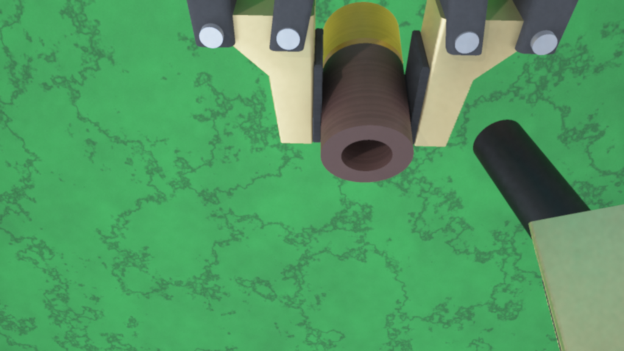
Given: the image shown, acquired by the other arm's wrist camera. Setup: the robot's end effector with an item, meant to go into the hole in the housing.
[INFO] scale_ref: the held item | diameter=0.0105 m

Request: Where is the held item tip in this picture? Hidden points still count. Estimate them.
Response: (496, 139)
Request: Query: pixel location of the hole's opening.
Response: (366, 156)
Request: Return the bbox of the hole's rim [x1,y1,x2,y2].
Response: [341, 139, 392, 171]
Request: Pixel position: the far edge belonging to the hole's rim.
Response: (371, 170)
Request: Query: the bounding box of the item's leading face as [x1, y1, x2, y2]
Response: [473, 119, 520, 158]
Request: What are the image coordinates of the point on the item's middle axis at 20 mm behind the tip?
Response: (548, 208)
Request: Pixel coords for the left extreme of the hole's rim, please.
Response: (341, 159)
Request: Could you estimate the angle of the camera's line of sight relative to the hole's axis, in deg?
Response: 52°
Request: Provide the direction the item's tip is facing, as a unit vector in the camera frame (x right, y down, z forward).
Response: [-0.19, -0.67, 0.72]
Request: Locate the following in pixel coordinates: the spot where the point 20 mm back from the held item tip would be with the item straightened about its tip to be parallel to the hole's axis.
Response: (517, 223)
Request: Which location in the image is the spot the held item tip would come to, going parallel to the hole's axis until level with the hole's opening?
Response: (494, 131)
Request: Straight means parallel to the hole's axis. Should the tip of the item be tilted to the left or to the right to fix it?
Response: The tip should be tilted to the right.
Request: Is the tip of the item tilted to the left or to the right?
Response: The tip is tilted to the left.
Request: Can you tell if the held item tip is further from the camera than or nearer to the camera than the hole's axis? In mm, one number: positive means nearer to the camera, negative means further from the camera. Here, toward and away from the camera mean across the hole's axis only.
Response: 1.9
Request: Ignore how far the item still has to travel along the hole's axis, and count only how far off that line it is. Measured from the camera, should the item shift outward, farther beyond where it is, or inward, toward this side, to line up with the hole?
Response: Outward
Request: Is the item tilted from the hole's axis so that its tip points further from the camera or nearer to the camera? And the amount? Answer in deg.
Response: further, 8°
